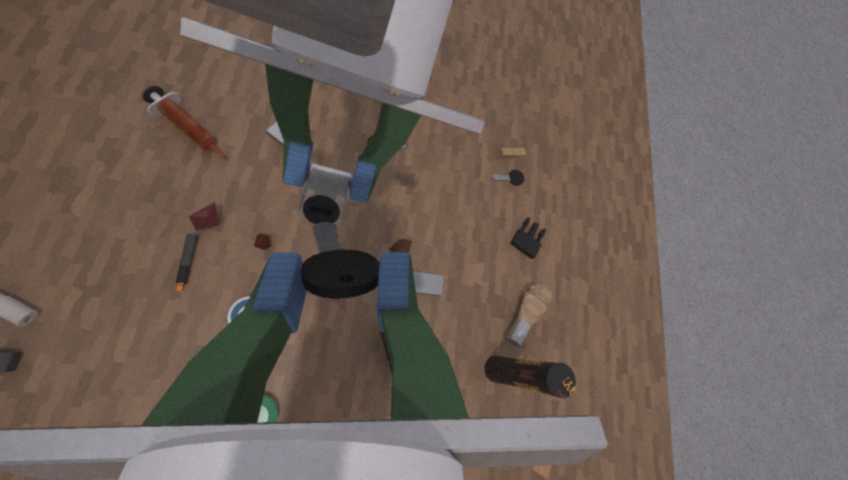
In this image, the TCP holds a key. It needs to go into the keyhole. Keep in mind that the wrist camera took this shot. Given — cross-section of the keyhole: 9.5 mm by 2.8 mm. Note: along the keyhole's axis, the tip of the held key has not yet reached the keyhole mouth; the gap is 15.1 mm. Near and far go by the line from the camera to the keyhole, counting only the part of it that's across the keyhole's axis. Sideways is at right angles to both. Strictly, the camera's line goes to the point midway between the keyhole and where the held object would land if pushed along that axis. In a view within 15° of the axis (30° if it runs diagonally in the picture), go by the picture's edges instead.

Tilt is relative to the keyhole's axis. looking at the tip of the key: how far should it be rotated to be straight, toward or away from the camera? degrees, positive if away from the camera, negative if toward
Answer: -14.8°
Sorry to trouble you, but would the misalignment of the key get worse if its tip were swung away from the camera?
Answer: Yes
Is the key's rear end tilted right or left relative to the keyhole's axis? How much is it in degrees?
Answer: right, 12.8°
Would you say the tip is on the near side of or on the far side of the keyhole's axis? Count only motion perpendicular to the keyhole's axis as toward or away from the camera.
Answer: near side
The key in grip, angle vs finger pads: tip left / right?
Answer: left
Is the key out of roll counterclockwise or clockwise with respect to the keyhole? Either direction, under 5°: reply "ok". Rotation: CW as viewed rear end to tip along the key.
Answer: counterclockwise
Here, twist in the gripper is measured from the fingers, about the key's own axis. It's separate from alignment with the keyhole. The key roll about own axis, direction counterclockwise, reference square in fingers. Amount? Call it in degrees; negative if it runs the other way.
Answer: -4.2
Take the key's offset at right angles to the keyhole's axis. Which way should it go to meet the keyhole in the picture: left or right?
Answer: Left
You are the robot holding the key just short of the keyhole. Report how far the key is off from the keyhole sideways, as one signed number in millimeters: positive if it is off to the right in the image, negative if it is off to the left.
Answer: +2.3 mm
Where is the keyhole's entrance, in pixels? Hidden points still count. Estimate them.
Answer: (321, 210)
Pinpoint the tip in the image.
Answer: (324, 225)
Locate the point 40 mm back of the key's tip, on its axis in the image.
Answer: (345, 279)
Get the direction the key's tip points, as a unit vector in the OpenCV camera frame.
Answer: [-0.40, -0.42, 0.82]
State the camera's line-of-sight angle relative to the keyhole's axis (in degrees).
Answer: 32.7°
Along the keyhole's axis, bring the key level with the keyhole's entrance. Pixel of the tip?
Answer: (329, 204)
